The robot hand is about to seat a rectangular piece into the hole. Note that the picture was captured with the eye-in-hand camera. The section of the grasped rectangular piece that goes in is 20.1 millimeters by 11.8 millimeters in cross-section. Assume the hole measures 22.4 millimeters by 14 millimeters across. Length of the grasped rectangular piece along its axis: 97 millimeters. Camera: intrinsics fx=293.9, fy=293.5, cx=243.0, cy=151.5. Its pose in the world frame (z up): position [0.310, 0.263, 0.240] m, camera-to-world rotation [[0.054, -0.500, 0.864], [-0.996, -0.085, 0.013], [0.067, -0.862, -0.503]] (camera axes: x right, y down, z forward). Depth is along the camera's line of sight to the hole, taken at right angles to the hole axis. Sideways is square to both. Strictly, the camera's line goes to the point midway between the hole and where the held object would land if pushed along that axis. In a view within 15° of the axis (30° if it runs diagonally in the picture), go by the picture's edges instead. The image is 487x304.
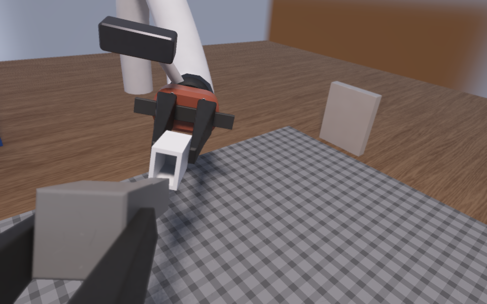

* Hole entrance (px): (164, 169)
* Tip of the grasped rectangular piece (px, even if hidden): (159, 193)
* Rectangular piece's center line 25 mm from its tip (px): (148, 199)
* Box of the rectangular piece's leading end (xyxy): [150, 178, 168, 208]
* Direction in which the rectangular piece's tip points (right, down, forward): [-0.02, 0.00, 1.00]
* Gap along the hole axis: 13.7 mm
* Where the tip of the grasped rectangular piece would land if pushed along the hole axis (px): (165, 183)
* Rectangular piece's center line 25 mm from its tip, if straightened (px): (147, 215)

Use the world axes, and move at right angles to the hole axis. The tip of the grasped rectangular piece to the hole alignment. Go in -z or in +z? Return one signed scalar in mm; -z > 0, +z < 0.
-10.6

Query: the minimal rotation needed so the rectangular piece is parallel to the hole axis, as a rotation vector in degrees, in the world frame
[1, -21, 0]

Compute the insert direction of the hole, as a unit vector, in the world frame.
[0.98, 0.04, -0.17]

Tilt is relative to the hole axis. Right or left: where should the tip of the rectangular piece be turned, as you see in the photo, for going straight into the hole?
left

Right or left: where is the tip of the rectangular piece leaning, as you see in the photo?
right

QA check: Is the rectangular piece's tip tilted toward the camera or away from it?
The tip is tilted 19° away from the camera.

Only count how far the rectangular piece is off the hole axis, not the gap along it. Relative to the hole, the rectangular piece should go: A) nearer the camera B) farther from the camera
A

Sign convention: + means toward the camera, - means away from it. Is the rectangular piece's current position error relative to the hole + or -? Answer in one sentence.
The error is -.

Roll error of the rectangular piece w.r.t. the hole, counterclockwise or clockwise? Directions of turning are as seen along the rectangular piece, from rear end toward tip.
Counterclockwise

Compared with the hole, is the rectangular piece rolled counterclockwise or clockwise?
Counterclockwise

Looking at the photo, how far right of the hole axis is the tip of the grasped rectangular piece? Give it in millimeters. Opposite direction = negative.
+5.3

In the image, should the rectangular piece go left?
Yes

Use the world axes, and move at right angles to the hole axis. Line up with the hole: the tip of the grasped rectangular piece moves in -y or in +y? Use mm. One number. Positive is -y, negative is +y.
-0.3
